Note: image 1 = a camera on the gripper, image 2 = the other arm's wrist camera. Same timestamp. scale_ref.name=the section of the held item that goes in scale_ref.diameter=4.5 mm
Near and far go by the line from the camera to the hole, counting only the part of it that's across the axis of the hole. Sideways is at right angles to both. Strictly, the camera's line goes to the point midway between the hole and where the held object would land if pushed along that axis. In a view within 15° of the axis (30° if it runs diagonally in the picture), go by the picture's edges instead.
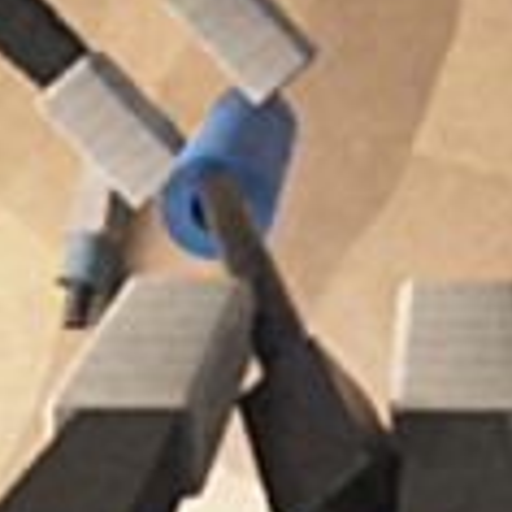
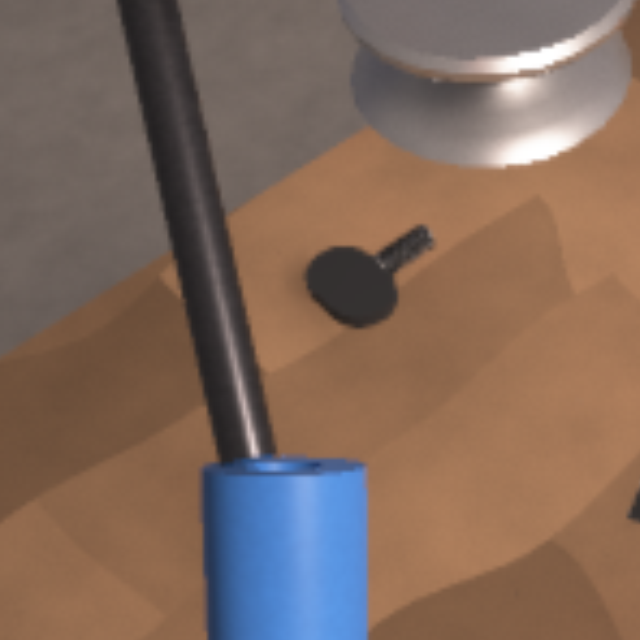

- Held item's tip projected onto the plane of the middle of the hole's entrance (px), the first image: (215, 178)
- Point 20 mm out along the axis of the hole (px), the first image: (185, 281)
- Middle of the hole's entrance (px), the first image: (217, 208)
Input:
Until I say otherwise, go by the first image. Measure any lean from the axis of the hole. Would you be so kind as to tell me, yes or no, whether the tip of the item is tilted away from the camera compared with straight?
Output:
Yes
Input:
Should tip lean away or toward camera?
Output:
toward
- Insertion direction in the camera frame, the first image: [-0.08, -0.27, 0.96]
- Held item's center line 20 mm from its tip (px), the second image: (191, 199)
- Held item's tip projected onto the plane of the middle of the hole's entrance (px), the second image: (249, 470)
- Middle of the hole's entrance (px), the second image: (283, 466)
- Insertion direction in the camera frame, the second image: [0.00, 0.98, 0.18]
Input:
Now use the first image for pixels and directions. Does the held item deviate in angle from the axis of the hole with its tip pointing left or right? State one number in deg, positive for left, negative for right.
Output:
14
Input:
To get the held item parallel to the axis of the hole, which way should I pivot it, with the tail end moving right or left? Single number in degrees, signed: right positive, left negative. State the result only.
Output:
-14
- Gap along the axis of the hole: 1 mm
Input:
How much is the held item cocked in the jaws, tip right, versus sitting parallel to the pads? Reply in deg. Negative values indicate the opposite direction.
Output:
-19
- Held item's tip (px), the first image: (214, 180)
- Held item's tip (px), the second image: (249, 460)
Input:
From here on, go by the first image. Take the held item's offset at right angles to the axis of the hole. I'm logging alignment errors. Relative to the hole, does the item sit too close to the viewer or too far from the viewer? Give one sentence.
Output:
It sits too close to the viewer.
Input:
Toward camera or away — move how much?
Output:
3 mm away from the camera.
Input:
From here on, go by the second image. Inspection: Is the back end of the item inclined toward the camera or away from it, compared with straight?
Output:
The back end is inclined 11° away from the camera.
